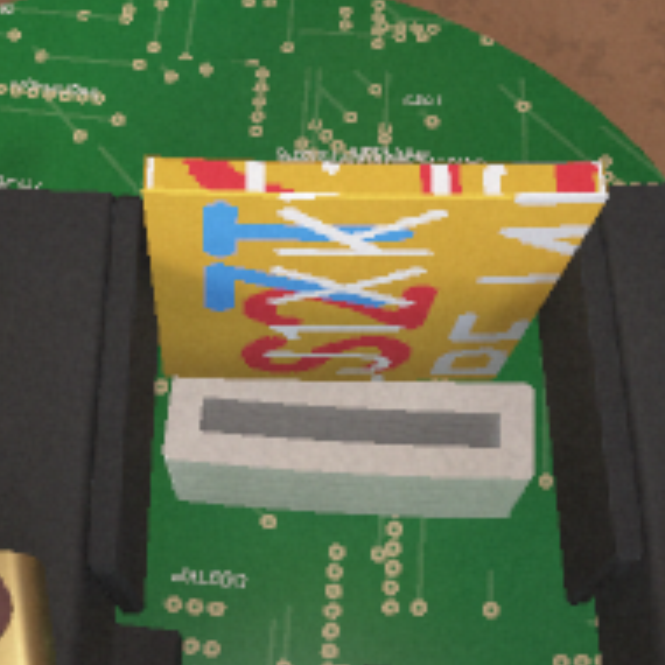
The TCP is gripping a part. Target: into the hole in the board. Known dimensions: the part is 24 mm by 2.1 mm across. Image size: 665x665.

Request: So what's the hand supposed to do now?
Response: Swing the part's back end 3 deg left and 3 deg to the far side, pivoting on its leading end. Roll it 4 deg clockwise, as seen from its back end. Move the part 2 mm right and 1 mm to the far side. Then guide it straight in.
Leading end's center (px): x=330, y=368
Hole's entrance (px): x=351, y=425
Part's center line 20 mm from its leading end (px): x=357, y=267
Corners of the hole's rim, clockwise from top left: x=203, y=396, x=501, y=413, x=501, y=447, x=199, y=431
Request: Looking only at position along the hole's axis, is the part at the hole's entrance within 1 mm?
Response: No
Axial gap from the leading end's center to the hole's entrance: 15 mm
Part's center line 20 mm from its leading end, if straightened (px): x=339, y=249
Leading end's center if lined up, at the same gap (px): x=359, y=362
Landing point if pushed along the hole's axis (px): x=325, y=430
